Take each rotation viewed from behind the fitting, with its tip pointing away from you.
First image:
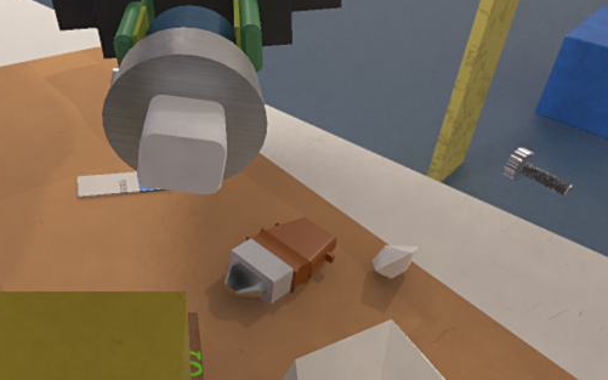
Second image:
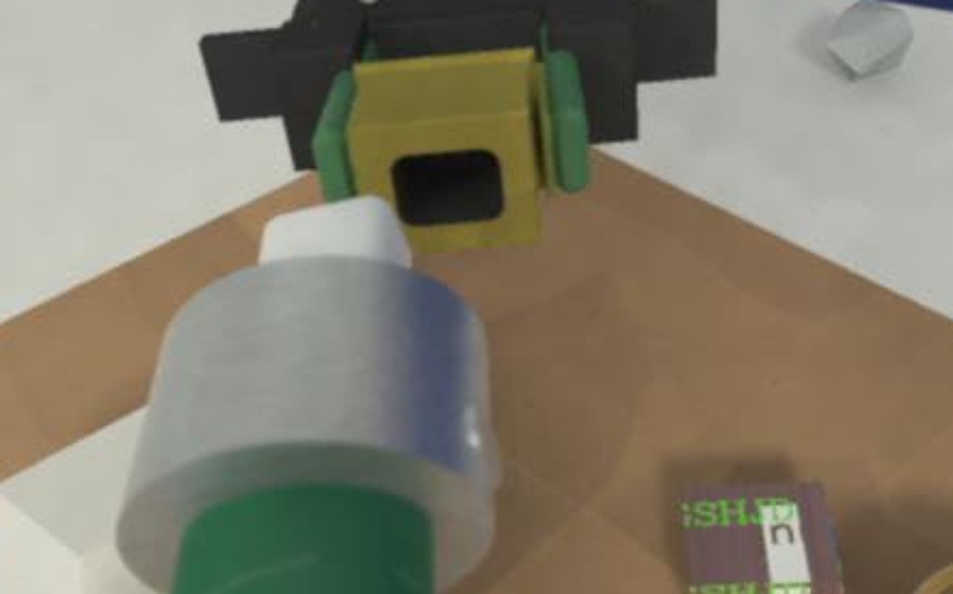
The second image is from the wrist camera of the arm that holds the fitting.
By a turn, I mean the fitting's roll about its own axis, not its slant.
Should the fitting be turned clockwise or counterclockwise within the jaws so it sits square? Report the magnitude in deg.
13.5 degrees clockwise
